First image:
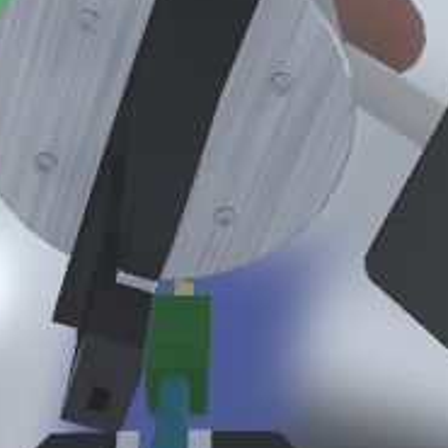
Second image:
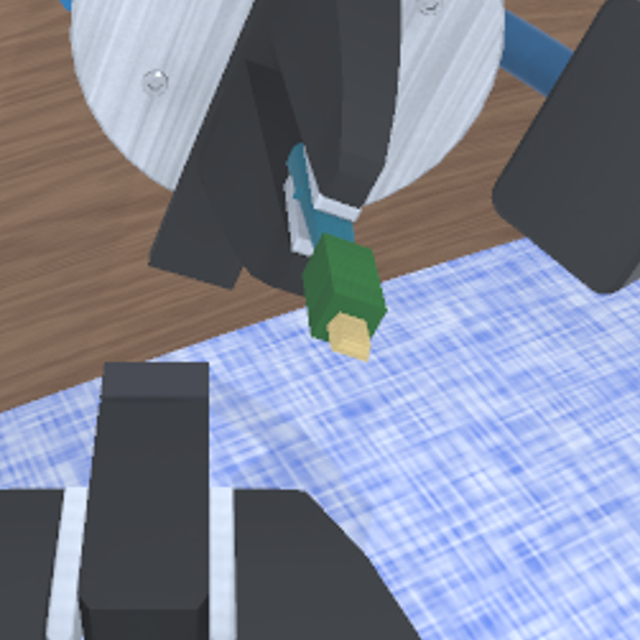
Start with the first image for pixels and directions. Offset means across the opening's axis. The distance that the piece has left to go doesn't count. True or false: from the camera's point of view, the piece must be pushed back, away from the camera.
True
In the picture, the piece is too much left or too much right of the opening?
Too much right
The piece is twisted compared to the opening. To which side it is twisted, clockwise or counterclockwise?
Counterclockwise
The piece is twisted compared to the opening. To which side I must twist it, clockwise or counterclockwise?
Clockwise
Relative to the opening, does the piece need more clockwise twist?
Yes.
